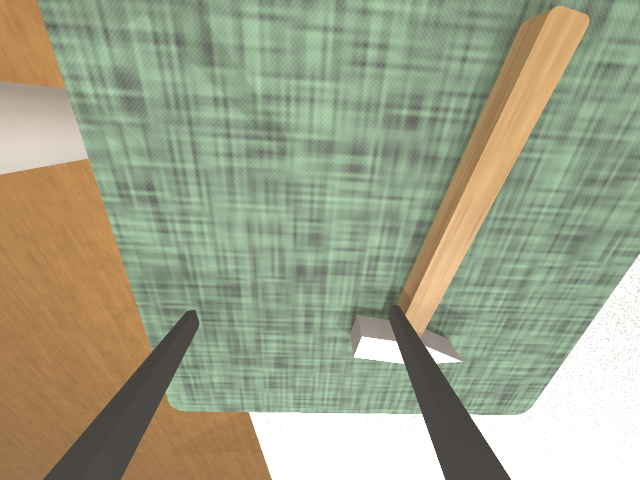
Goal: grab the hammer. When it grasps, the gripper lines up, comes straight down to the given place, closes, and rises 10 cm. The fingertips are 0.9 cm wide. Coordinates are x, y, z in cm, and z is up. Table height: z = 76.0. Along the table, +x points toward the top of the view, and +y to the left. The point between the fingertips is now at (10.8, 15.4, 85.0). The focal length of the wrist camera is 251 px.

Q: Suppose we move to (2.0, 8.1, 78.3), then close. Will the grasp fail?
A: Yes

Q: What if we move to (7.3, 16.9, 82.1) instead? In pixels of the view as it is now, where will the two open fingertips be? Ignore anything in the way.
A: (203, 328) and (343, 324)

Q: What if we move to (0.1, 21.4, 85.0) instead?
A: (134, 452) and (270, 447)

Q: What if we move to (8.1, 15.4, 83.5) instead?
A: (220, 336) and (376, 332)

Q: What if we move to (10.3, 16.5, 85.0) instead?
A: (173, 326) and (363, 321)
